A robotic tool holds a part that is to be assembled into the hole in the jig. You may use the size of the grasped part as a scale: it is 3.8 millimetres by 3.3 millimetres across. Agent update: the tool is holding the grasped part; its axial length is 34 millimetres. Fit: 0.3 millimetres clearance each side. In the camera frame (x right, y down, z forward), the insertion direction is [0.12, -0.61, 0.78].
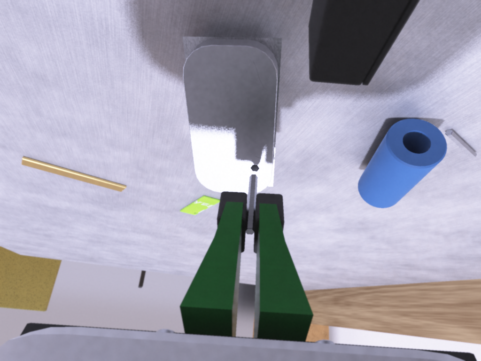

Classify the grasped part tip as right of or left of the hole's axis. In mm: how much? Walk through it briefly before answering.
Tip at (253, 176), hole at (254, 168)
Gap along the axis ≈ 6.9 mm
Pushed straight in, it lands at (254, 167)
Its miss has a component of 0.1 px left
Scale that way ≈ 2.12 px/mm
Offset = 0.1 / 2.12 = 0.0 mm
So: 0.0 mm
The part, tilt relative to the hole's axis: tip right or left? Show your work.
Tip at (253, 176)
30 mm back along its center line: (250, 224)
If it were straight, that would be at (247, 224)
The difference has a component of 3.2 px right
At about 2.63 px/mm, that's 3.2 / 2.63 = 1.2 mm
Its tail end leans asin(1.2 / 30) = 2° that way, so its tip points left
So: left
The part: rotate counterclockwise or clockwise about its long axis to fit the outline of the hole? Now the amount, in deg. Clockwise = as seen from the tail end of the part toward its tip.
Unclear from this view: probably between 12° clockwise and 24° counterclockwise. A closer look or another angle would help.
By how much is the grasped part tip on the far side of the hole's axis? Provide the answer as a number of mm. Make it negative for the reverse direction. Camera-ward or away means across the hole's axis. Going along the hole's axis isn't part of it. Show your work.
Tip at (253, 176), hole at (254, 168)
Gap along the axis ≈ 6.9 mm
Pushed straight in, it lands at (254, 167)
Its miss has a component of 0.3 px closer to the camera
Scale that way ≈ 1.72 px/mm
Offset = 0.3 / 1.72 = 0.2 mm
So: -0.2
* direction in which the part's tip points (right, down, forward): [0.08, -0.61, 0.79]
